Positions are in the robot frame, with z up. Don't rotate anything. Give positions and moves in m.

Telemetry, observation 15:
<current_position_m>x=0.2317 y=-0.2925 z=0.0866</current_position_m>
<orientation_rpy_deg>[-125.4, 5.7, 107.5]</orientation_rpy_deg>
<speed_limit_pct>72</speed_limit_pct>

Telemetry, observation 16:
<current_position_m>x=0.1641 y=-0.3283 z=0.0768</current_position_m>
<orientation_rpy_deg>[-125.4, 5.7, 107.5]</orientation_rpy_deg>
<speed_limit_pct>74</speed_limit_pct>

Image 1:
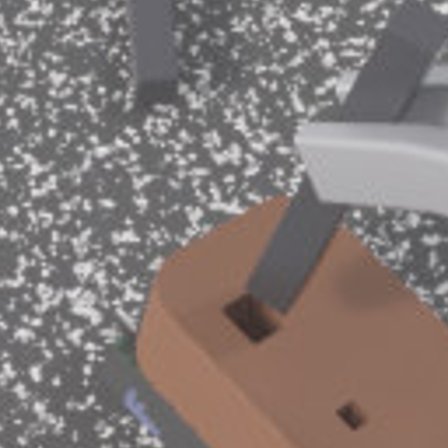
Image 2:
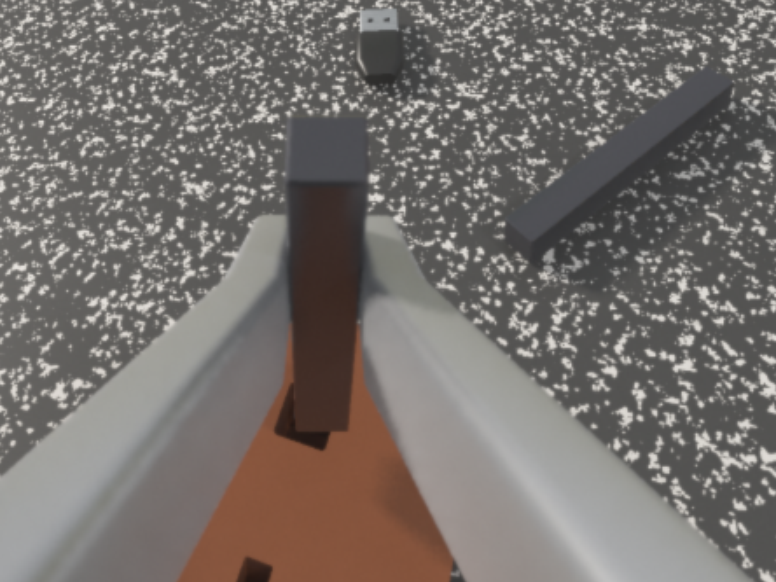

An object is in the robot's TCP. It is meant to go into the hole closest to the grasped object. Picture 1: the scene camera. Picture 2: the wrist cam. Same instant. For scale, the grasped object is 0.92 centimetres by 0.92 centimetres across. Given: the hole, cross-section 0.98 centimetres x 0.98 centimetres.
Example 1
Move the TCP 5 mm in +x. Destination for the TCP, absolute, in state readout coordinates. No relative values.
x=0.1691 y=-0.3283 z=0.0768

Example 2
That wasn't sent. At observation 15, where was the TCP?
x=0.2317 y=-0.2925 z=0.0866

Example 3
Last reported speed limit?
74%
